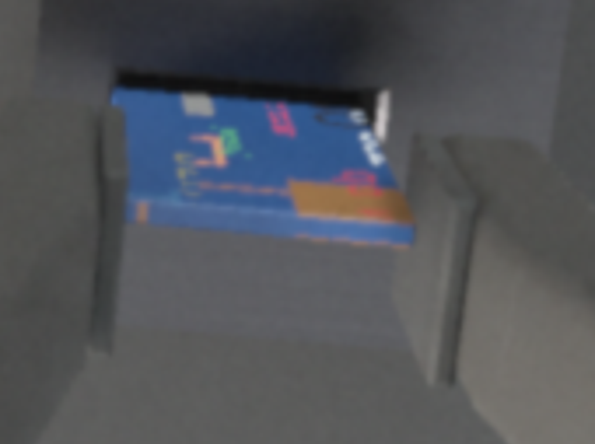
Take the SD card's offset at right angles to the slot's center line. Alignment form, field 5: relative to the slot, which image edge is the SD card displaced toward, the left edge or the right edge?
Left edge
